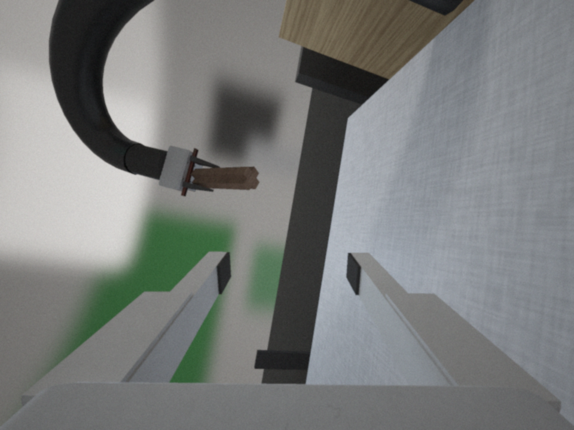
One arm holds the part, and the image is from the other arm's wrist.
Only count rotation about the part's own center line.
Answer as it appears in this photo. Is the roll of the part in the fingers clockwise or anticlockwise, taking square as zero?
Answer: clockwise

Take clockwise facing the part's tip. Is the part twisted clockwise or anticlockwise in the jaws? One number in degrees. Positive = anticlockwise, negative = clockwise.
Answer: -24

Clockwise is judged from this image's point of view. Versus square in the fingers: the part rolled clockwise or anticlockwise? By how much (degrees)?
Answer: 24° clockwise
